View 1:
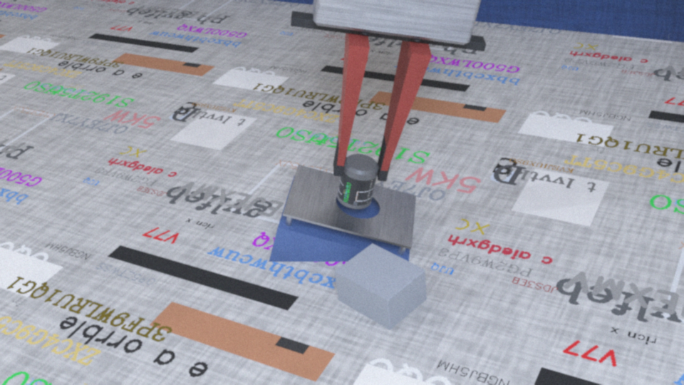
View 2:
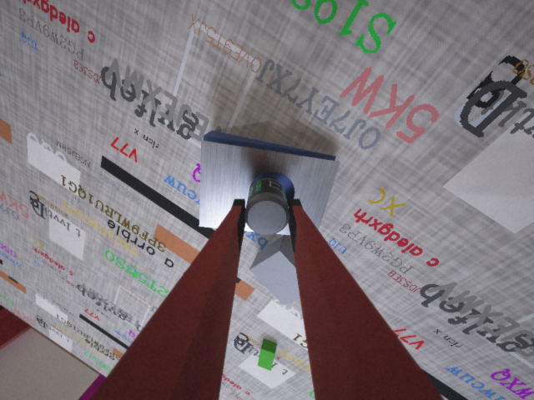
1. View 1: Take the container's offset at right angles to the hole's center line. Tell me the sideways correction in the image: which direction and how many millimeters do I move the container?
Right, 4.0 mm

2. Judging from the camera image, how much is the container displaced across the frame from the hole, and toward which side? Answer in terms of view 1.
4.0 mm toward the left

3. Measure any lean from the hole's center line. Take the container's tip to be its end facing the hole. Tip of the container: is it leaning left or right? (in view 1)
Right.

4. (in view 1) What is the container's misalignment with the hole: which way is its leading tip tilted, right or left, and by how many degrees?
Right, 4 degrees
